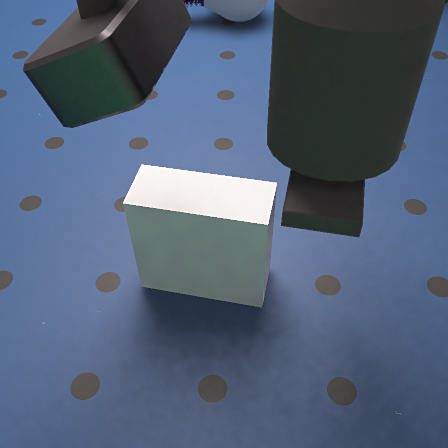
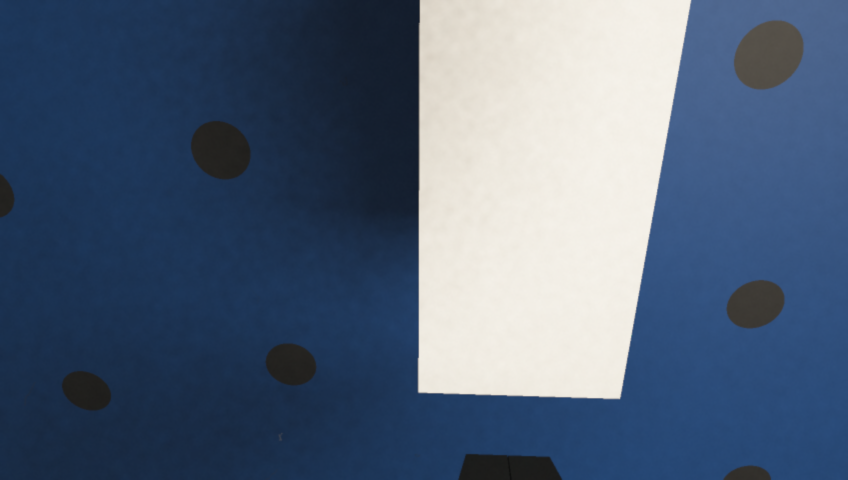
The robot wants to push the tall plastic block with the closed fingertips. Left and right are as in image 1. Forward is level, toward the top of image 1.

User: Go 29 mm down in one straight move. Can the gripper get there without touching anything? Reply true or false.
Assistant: true
